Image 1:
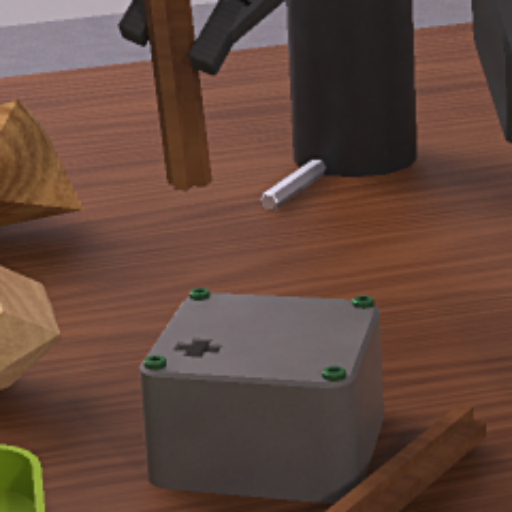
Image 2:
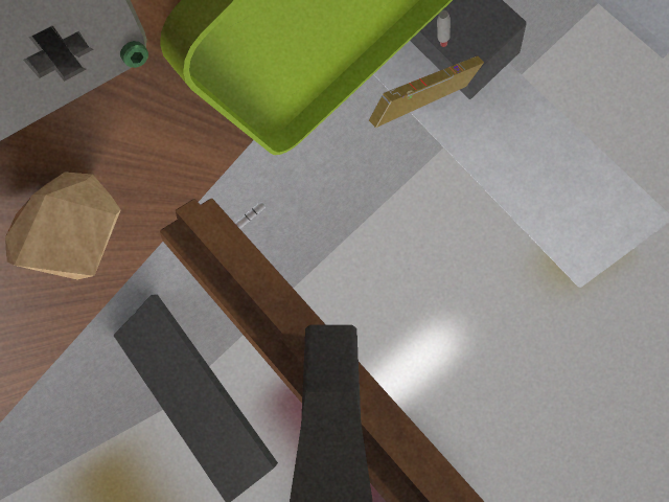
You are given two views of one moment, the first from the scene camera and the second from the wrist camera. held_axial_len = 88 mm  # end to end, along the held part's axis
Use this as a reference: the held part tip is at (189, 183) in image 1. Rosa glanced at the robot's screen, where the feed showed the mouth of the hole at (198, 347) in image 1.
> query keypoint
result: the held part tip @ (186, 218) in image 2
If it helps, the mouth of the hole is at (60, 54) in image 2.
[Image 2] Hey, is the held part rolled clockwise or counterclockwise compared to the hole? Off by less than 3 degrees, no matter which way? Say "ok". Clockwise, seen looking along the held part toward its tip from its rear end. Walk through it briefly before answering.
Across its tip, its midline runs from (160, 234) to (211, 202)
Matched to the hole, that would run from (161, 237) to (210, 199)
So it's rolled about 11° clockwise
=> Clockwise
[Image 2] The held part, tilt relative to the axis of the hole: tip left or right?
Left
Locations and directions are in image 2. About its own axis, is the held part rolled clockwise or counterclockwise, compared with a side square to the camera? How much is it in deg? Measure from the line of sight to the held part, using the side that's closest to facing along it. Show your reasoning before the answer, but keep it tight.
Across its tip, its midline runs from (160, 234) to (211, 202)
Square to the camera, that would run from (161, 237) to (210, 199)
So it's rolled about 14° clockwise
=> Clockwise, 14 degrees
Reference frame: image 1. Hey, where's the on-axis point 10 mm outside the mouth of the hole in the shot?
(196, 317)
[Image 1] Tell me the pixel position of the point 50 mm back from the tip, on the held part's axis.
(170, 25)
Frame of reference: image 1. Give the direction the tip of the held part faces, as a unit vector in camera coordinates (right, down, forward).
[0.14, 0.97, 0.22]
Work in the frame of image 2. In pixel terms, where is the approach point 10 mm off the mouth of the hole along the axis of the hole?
(81, 82)
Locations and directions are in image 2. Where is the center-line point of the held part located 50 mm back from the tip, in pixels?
(346, 401)
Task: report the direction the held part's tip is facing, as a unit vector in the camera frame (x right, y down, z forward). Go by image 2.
[-0.67, -0.73, 0.14]
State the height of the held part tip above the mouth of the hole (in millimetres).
53.1 mm
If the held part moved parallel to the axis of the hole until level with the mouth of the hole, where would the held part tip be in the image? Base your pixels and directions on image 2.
(59, 51)
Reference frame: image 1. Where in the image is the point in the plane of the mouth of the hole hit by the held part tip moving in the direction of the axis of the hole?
(200, 348)
